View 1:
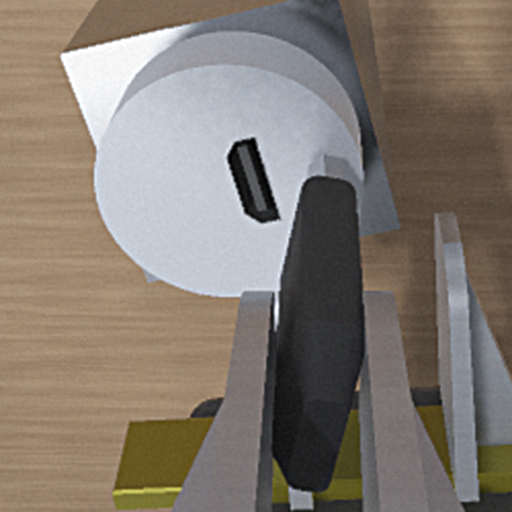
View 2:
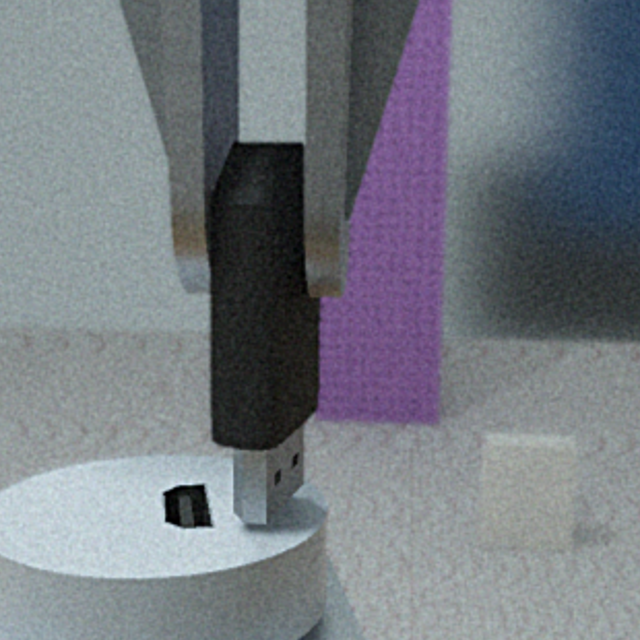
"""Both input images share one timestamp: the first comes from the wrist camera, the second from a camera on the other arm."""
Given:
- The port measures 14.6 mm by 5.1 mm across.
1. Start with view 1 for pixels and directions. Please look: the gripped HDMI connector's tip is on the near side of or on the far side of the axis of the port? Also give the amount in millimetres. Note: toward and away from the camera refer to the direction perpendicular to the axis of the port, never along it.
Far side, 0.5 mm

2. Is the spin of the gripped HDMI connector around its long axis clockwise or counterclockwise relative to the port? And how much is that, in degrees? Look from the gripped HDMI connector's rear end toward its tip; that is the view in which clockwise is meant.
Clockwise, 26°

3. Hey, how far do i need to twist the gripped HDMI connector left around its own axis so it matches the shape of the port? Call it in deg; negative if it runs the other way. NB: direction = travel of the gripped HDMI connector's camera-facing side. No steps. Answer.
+26
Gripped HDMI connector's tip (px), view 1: [317, 194]
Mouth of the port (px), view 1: [251, 182]
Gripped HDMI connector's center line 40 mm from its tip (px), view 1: [317, 443]
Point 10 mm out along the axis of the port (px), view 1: [245, 226]
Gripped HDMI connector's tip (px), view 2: [267, 502]
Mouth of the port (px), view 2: [186, 505]
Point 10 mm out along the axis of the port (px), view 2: [185, 422]
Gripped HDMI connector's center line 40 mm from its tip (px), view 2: [269, 145]
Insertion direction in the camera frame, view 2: [-0.01, 0.98, 0.20]
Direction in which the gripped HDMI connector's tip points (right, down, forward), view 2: [-0.01, 0.98, 0.20]
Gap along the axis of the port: 1.2 mm
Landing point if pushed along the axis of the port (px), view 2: [267, 512]
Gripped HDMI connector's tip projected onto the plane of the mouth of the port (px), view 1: [317, 189]
